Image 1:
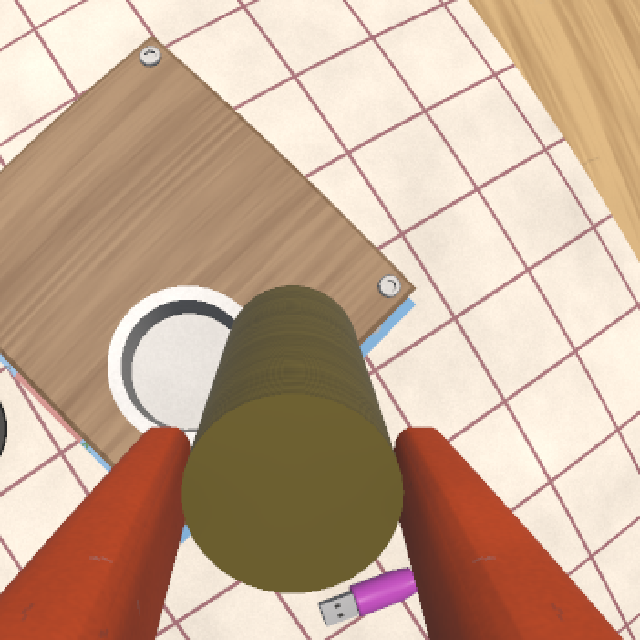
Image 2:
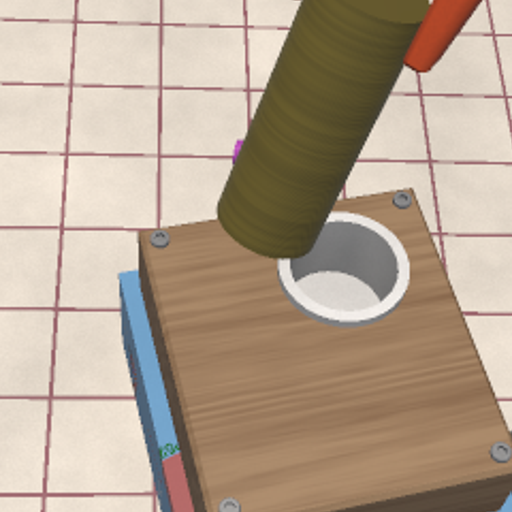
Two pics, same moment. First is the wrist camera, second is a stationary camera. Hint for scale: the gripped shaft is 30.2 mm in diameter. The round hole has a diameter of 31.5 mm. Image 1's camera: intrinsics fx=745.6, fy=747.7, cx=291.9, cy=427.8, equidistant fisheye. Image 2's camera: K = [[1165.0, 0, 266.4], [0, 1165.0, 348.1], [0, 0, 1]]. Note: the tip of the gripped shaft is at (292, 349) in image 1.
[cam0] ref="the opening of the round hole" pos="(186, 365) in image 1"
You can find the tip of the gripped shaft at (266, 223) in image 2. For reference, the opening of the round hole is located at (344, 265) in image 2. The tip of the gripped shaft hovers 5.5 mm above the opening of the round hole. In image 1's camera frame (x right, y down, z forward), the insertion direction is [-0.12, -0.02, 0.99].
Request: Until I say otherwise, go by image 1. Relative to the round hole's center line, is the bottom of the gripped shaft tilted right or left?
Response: Right
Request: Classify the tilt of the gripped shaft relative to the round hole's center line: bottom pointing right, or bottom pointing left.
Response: Right
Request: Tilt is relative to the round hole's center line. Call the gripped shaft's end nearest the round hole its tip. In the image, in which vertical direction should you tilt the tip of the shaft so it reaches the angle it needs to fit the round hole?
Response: Down
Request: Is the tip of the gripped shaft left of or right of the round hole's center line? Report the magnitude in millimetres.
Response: Right, 24.5 mm
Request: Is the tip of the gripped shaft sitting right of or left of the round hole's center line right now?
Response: Right
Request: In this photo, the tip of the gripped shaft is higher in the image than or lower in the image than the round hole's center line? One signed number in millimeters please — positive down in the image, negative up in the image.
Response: -3.5
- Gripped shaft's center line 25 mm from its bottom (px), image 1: (292, 382)
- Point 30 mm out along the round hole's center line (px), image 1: (183, 356)
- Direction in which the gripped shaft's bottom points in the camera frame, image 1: [0.00, -0.36, 0.93]
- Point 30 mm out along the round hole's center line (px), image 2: (359, 200)
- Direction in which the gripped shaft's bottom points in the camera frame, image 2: [-0.34, 0.67, 0.66]
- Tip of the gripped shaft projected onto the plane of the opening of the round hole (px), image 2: (265, 234)
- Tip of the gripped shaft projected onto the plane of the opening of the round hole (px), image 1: (289, 351)
